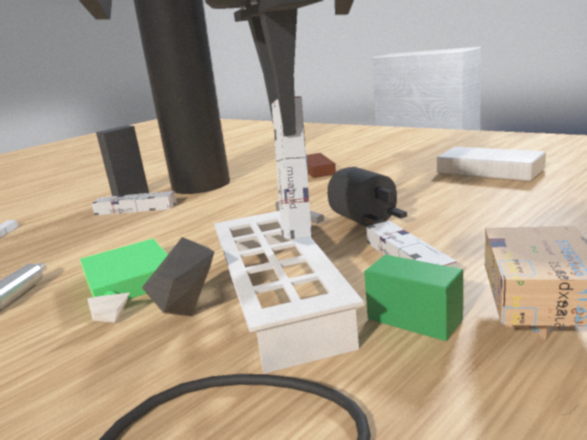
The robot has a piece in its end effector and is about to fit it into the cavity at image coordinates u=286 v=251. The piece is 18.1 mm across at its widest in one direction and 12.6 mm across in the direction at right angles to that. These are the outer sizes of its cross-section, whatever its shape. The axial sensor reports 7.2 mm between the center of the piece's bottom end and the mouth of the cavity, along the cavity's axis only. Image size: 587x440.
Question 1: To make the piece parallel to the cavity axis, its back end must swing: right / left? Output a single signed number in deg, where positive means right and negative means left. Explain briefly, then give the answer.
Tip at (296, 237)
50 mm back along its center line: (290, 150)
If it were straight, that would be at (286, 152)
The difference has a component of 4.7 px right
At about 1.79 px/mm, that's 4.7 / 1.79 = 2.6 mm
Its back end leans asin(2.6 / 50) = 3° that way, so its tip points left
Final answer: -3
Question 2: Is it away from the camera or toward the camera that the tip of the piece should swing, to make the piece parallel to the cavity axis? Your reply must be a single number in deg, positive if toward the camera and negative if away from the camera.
-18
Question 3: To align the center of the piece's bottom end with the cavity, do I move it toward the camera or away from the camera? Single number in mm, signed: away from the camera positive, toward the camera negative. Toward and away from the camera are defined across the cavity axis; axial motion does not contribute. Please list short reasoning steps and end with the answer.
Tip at (296, 237), cavity at (286, 251)
Gap along the axis ≈ 7.2 mm
Pushed straight in, it lands at (297, 249)
Its miss has a component of 1.1 px away from the camera
Scale that way ≈ 0.68 px/mm
Offset = 1.1 / 0.68 = 1.6 mm
Final answer: -1.6
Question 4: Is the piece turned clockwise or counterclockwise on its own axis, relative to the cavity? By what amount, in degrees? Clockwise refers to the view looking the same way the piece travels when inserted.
Counterclockwise, 4°
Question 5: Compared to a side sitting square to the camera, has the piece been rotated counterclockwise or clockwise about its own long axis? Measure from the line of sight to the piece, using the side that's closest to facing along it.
Counterclockwise
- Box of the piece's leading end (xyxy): [282, 236, 310, 239]
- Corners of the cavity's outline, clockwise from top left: (270, 247), (294, 242), (303, 255), (278, 260)
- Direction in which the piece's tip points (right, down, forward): [0.07, 1.00, 0.05]
